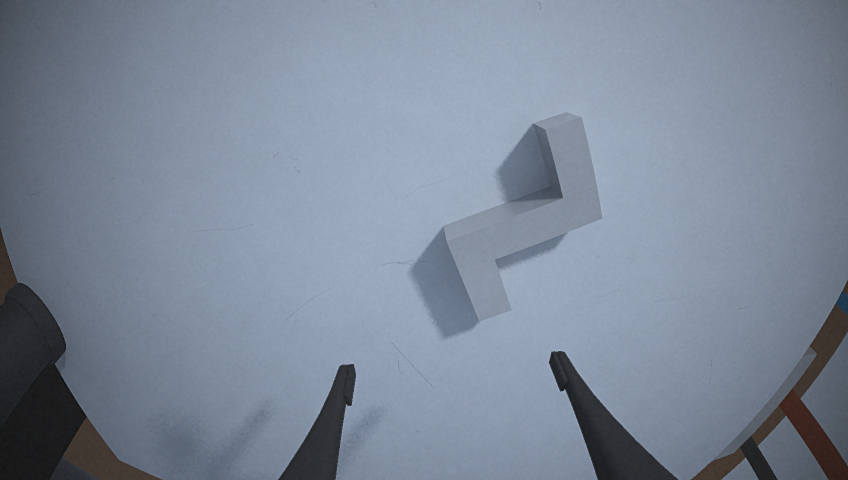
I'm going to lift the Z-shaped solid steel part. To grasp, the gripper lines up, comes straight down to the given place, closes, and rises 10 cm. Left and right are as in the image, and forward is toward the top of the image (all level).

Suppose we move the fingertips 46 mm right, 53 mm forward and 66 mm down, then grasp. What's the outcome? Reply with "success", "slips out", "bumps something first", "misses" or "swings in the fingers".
swings in the fingers

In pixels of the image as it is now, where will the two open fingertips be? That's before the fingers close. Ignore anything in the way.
[468, 167] and [607, 168]
